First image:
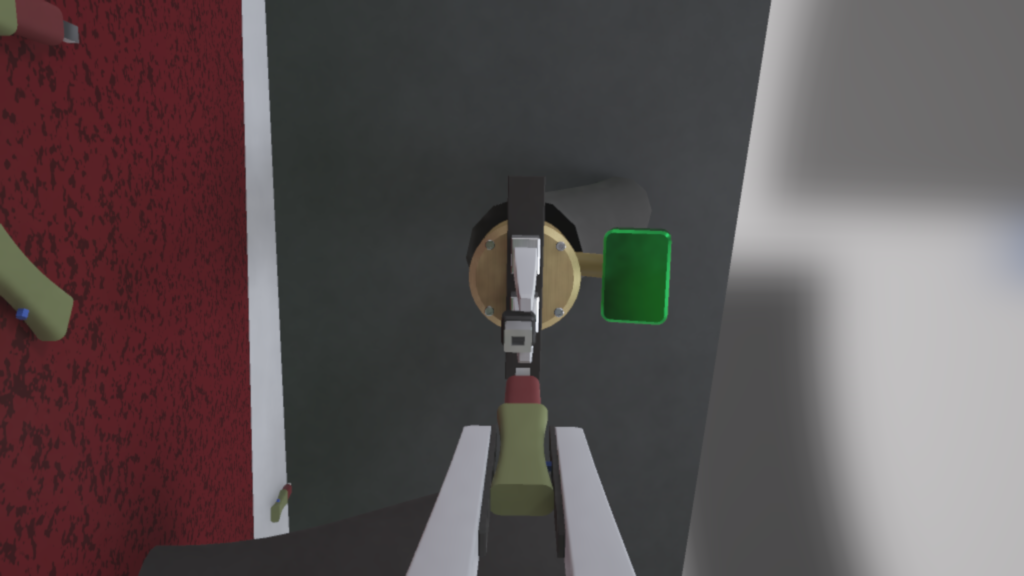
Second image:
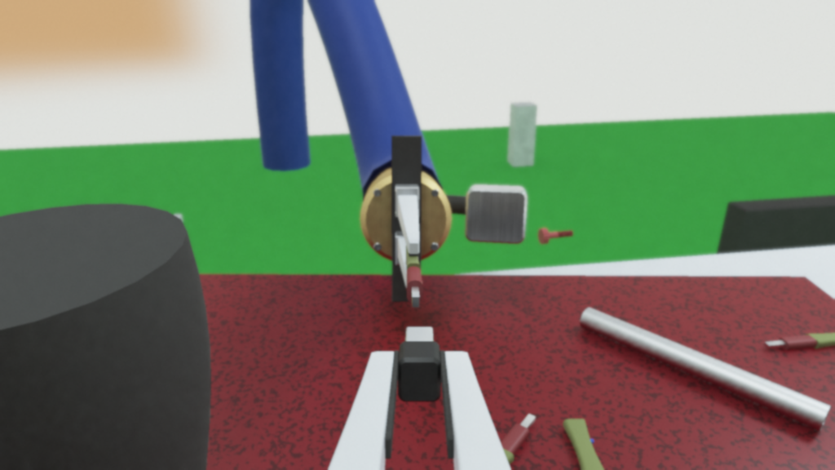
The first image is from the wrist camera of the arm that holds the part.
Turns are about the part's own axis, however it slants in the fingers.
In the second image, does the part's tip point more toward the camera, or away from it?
toward
